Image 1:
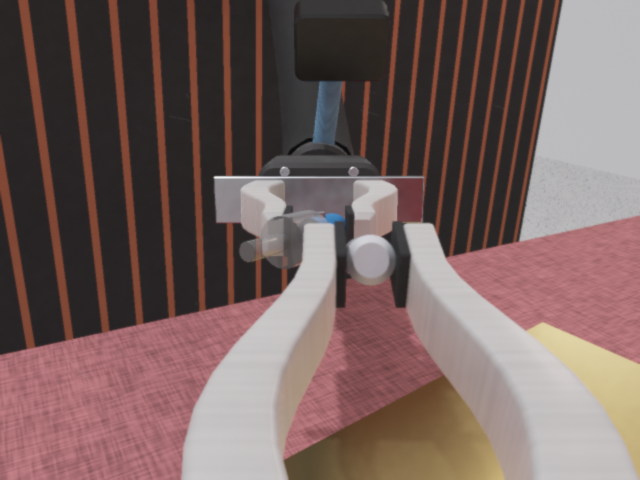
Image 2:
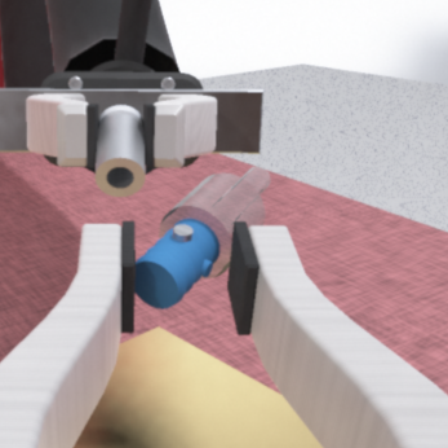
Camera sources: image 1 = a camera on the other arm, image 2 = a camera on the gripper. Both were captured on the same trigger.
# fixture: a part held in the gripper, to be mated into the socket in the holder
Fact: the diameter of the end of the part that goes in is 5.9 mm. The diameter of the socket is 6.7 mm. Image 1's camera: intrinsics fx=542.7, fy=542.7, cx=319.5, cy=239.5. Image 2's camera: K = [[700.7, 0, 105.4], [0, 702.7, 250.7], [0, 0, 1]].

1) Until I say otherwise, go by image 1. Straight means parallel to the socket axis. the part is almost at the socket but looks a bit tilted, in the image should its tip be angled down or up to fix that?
its tip should be angled up.
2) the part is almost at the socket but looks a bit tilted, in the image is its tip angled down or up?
its tip is angled down.
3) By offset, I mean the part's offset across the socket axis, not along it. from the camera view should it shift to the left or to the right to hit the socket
to the right
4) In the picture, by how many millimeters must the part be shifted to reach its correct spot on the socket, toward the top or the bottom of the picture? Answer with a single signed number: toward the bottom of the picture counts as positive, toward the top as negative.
+1.7 mm
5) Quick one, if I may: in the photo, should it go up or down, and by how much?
Down, 1.7 mm
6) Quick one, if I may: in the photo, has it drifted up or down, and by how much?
Up, 1.7 mm
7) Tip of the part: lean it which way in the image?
Right
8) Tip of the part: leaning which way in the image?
Left
